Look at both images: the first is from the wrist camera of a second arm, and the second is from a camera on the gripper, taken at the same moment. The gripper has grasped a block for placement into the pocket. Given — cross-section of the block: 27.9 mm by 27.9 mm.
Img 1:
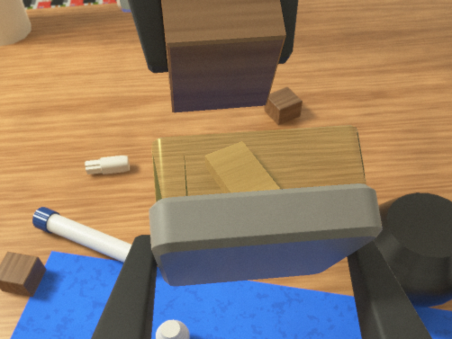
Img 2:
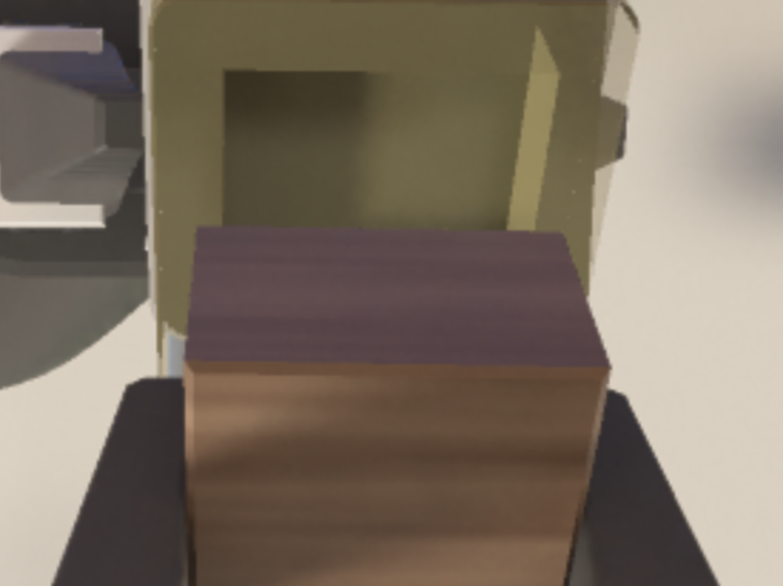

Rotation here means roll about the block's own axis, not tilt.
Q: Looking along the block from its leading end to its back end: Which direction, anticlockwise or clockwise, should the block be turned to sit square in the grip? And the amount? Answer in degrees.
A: 0°
